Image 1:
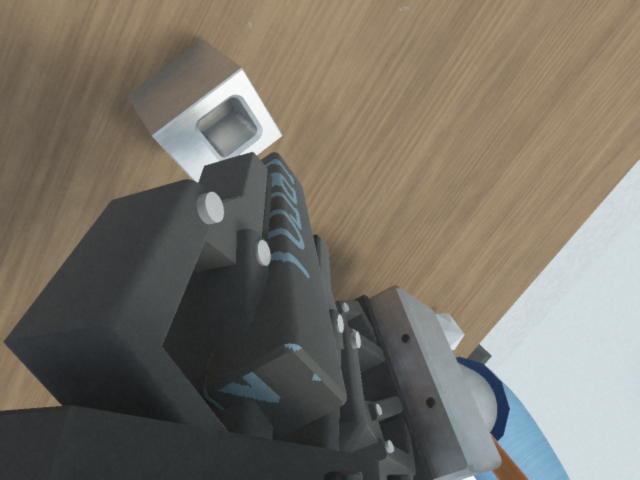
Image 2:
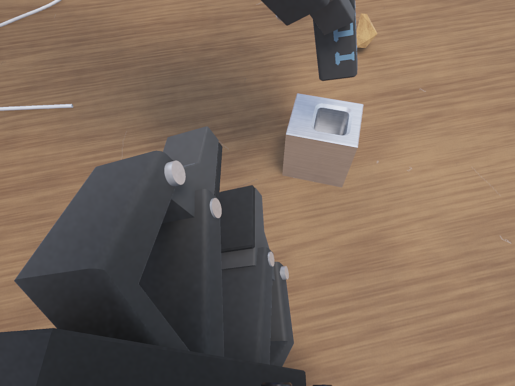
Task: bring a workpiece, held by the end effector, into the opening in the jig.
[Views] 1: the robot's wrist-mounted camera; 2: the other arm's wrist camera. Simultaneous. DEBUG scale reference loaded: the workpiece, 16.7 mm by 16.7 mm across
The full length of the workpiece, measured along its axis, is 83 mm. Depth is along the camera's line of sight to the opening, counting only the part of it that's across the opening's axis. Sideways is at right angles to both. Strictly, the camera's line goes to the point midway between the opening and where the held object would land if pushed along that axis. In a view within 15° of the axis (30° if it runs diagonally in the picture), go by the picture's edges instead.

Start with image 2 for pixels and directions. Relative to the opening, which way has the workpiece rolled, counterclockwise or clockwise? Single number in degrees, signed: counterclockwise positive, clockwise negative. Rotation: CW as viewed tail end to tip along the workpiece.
3
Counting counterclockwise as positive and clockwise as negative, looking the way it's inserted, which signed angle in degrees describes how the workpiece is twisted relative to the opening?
3°
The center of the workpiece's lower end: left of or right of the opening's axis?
left
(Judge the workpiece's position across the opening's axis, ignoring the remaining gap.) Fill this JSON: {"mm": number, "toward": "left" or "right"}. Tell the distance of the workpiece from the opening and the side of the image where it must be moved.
{"mm": 2, "toward": "right"}
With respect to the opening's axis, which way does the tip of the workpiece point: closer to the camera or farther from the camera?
closer
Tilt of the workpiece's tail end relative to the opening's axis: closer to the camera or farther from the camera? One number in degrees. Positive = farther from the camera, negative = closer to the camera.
19
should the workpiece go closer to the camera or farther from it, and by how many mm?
farther from the camera, 4 mm
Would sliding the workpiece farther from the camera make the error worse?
No
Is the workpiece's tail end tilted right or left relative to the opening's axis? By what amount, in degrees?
left, 17 deg
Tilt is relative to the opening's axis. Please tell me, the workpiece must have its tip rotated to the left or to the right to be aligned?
To the left.
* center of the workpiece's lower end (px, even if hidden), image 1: (269, 183)
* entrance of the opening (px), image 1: (230, 130)
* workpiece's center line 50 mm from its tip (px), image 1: (273, 273)
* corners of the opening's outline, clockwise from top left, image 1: (196, 126), (237, 95), (261, 133), (224, 162)
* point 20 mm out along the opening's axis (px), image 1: (252, 152)
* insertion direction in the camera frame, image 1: [-0.51, -0.56, 0.65]
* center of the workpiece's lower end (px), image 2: (338, 73)
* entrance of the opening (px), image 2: (332, 119)
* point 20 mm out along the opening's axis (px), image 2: (339, 91)
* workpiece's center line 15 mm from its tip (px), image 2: (336, 39)
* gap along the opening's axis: 34 mm
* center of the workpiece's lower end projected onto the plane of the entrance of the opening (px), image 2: (326, 123)
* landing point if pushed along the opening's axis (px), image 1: (230, 141)
